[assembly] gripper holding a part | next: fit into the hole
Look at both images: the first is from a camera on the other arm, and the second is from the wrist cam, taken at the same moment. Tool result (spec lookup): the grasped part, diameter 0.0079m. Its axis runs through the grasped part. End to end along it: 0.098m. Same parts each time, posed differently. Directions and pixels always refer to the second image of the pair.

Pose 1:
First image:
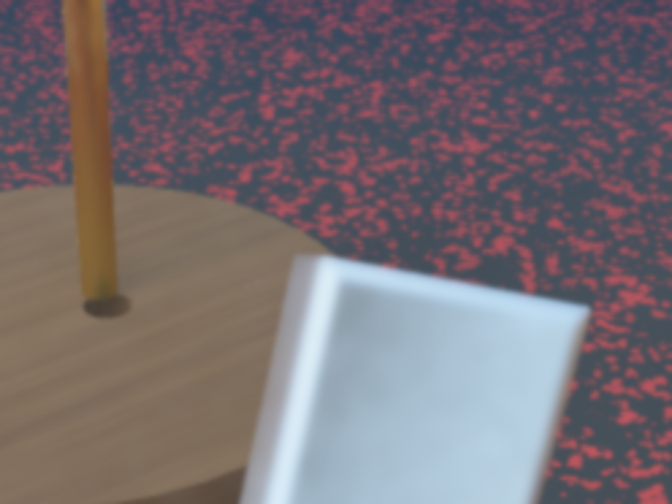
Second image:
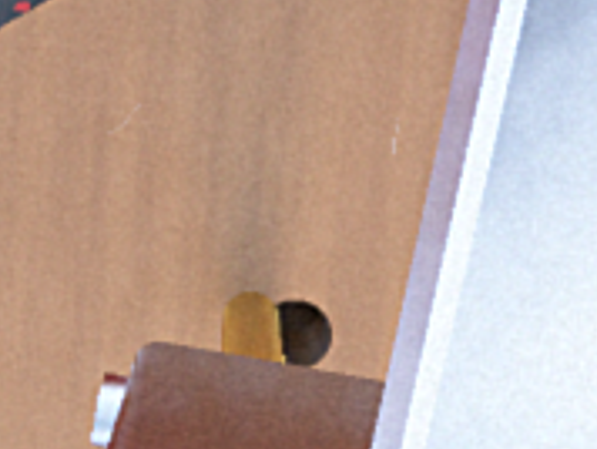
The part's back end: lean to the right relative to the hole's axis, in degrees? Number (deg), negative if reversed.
0.4

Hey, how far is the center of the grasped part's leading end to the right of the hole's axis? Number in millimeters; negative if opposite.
-6.0
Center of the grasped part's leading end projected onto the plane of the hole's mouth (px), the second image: (250, 318)

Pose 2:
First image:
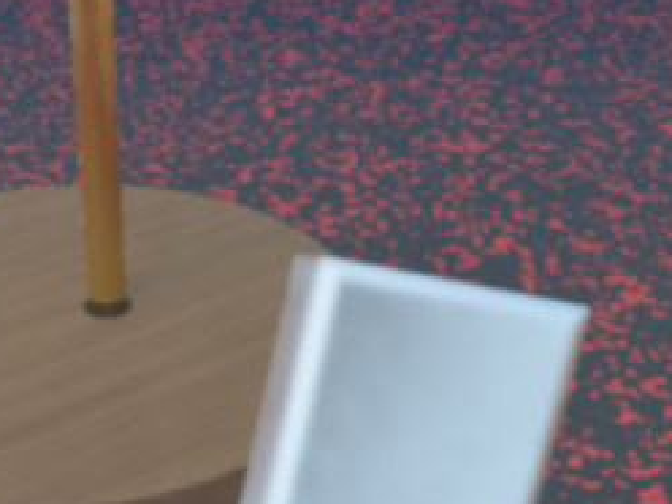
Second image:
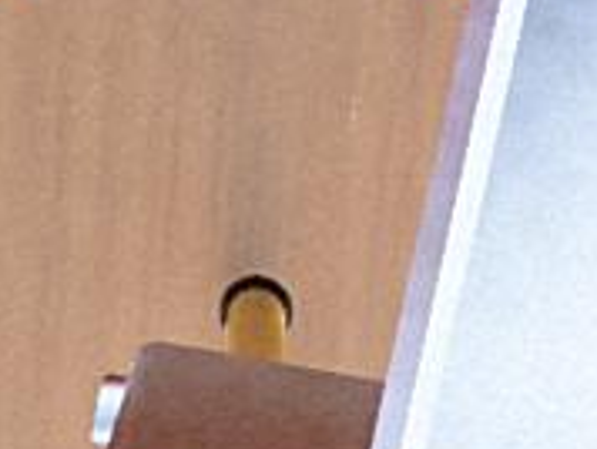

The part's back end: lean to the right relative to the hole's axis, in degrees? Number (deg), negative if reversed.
0.0

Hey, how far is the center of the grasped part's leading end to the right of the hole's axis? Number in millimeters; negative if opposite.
0.0
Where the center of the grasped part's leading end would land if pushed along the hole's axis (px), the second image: (255, 311)

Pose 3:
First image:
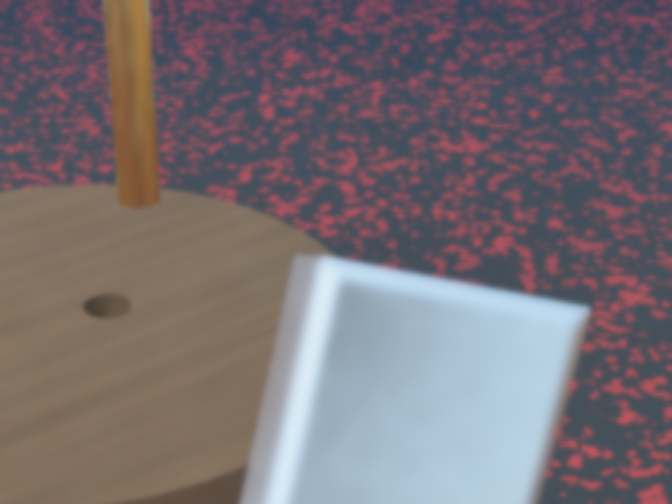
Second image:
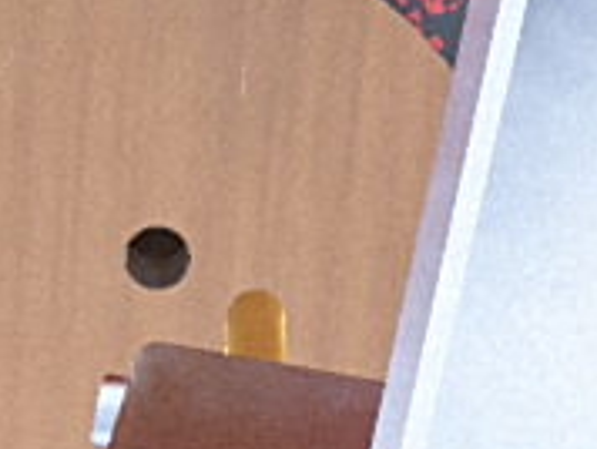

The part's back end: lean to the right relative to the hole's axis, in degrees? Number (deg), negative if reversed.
-3.6

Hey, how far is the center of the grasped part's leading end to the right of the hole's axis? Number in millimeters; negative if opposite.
13.7
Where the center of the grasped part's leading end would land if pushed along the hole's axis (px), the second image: (244, 264)

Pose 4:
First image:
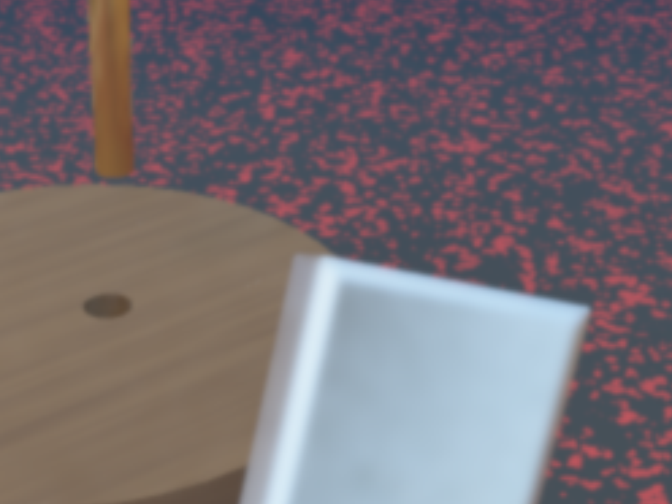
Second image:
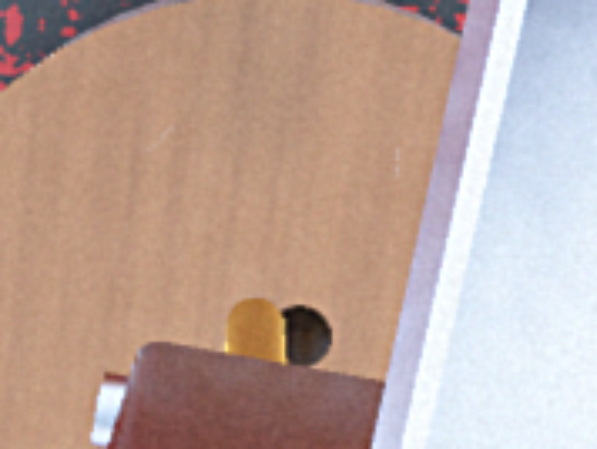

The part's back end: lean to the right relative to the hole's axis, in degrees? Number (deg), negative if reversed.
0.1

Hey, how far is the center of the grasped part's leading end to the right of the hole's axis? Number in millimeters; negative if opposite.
-6.3
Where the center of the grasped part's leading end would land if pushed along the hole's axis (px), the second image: (255, 279)

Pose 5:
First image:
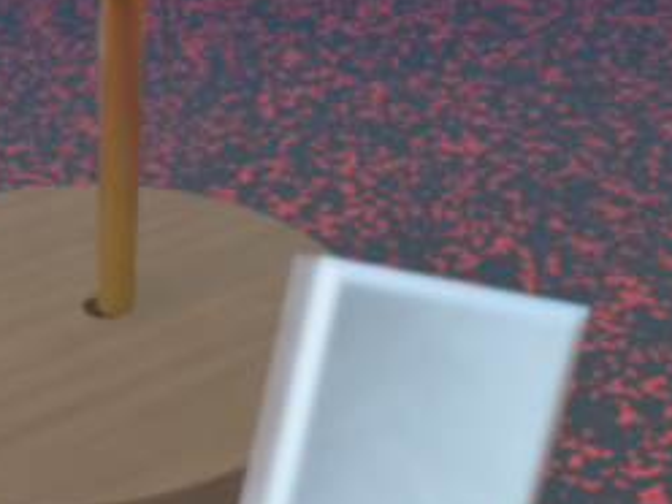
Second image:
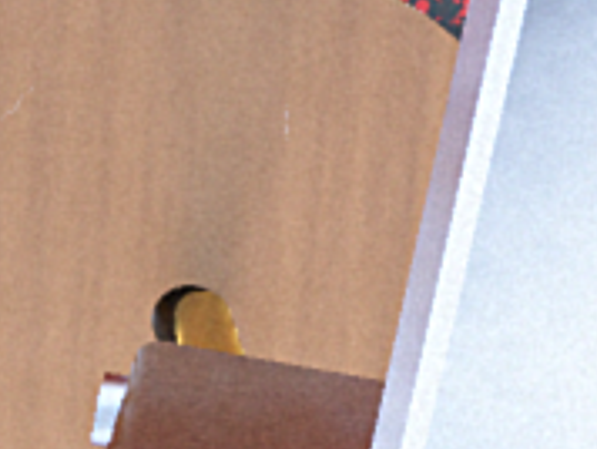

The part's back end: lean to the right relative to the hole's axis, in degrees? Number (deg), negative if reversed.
6.0

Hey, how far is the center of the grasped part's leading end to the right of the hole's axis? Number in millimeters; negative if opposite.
1.8
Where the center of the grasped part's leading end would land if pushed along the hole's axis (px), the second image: (202, 316)

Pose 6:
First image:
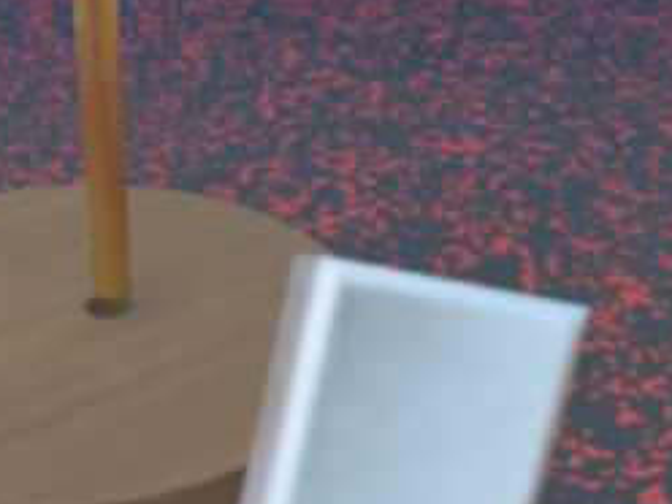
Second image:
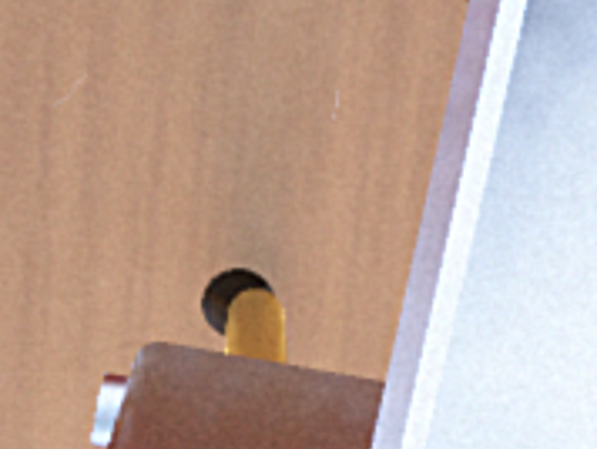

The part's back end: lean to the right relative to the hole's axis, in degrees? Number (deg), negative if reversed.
-0.4

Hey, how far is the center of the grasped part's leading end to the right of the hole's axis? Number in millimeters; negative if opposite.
2.5
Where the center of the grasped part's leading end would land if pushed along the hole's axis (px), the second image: (255, 306)
